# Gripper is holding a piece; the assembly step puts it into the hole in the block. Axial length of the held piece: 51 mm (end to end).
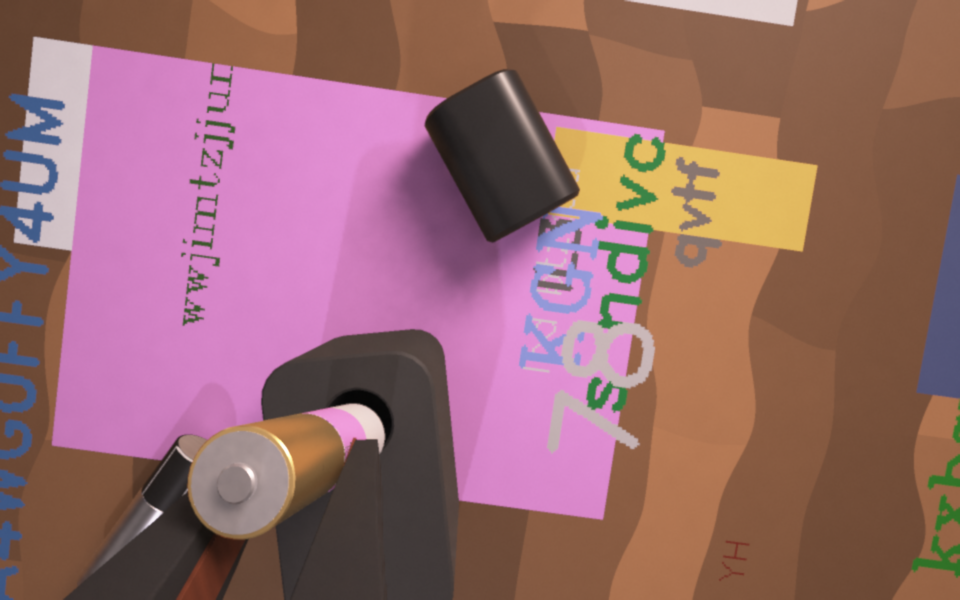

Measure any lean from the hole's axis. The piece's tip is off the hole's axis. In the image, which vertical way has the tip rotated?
Down
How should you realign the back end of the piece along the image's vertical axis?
Tilt it down
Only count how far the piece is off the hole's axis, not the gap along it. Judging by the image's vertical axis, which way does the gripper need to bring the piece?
Up
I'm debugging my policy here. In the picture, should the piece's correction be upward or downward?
Upward
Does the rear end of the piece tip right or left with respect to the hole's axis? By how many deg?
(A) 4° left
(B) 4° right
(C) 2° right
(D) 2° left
A
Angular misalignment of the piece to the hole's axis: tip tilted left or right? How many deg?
4° right
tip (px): [352, 436]
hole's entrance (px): [357, 423]
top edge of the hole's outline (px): [357, 390]
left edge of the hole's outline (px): [323, 423]
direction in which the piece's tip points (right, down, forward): [0.06, 0.13, 0.99]
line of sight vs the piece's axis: 17°
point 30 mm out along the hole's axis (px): [319, 474]
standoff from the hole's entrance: 1 mm
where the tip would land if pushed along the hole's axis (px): [354, 435]
